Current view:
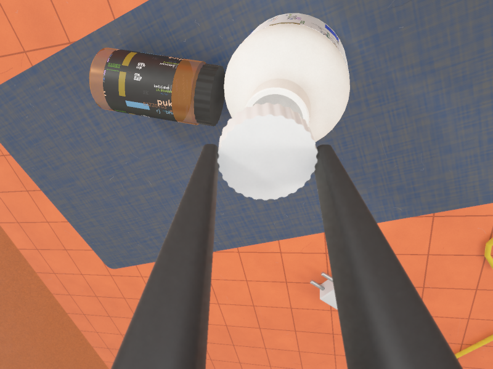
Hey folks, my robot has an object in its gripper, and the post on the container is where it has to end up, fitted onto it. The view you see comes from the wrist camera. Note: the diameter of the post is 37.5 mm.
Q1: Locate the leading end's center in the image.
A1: (265, 147)

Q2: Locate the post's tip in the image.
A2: (275, 120)

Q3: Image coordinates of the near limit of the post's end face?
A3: (285, 90)

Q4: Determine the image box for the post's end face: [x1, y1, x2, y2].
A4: [244, 89, 307, 148]

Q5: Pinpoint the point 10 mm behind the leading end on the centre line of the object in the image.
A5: (267, 158)

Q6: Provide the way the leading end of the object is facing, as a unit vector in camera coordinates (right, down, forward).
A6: [0.00, -0.58, 0.82]

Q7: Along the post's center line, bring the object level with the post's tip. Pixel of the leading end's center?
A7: (275, 116)

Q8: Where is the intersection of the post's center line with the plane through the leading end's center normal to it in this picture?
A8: (265, 152)

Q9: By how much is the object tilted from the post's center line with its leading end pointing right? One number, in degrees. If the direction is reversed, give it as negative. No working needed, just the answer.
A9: -11.7

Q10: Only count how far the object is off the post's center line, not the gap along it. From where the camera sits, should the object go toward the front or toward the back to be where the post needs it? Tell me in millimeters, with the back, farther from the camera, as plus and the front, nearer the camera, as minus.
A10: +2.8 mm

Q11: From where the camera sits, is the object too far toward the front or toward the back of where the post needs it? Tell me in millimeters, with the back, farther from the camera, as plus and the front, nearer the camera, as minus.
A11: -2.8 mm
